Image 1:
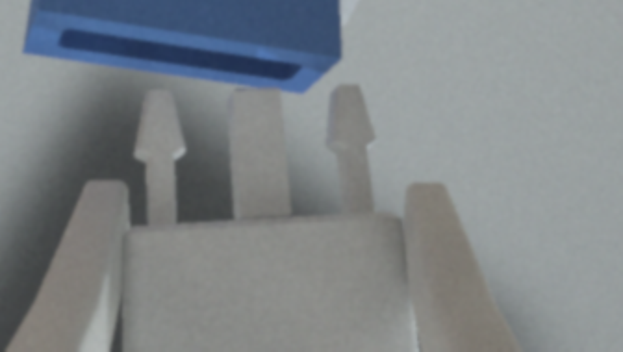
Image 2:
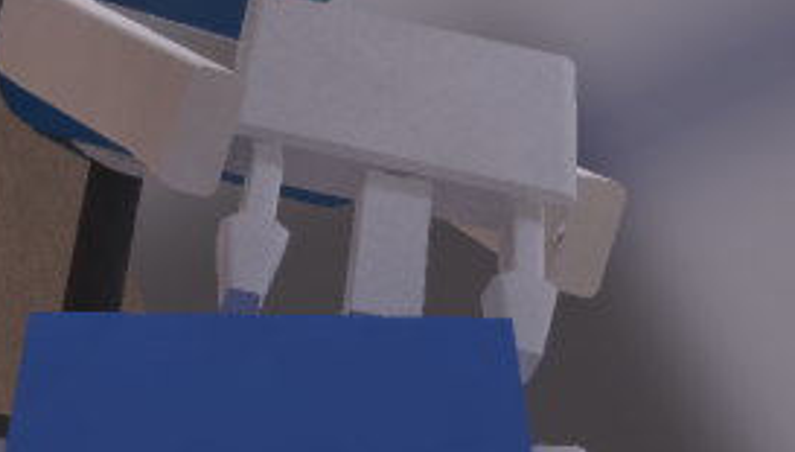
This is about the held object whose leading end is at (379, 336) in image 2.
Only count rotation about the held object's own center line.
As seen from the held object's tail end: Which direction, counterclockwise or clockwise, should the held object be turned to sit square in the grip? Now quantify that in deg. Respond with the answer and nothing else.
11 degrees counterclockwise

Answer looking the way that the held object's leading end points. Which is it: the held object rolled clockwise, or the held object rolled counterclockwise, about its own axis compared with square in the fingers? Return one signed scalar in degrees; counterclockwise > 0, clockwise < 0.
-11

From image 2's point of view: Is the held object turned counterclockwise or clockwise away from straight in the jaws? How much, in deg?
11 degrees counterclockwise
